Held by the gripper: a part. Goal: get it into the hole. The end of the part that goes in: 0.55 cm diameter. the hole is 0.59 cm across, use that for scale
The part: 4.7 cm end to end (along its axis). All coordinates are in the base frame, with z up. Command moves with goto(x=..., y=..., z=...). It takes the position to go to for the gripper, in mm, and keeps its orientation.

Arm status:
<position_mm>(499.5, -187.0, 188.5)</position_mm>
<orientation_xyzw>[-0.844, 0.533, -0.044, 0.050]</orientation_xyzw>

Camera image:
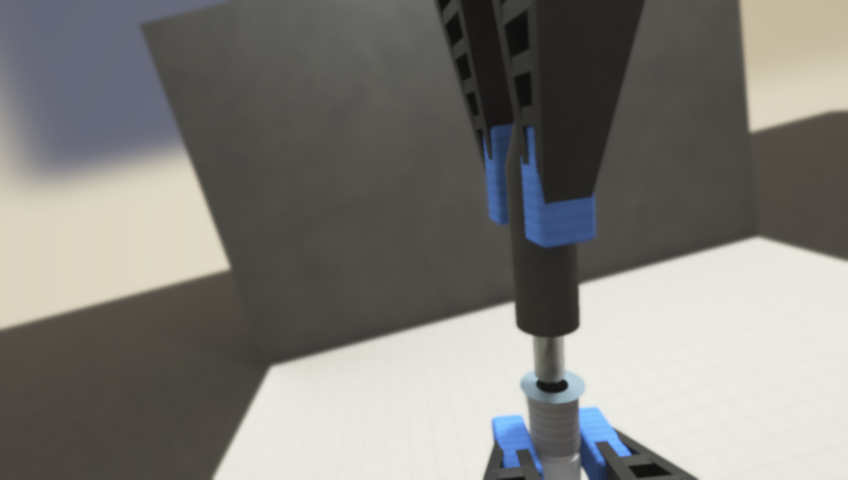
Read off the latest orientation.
[-0.844, 0.533, -0.044, 0.050]
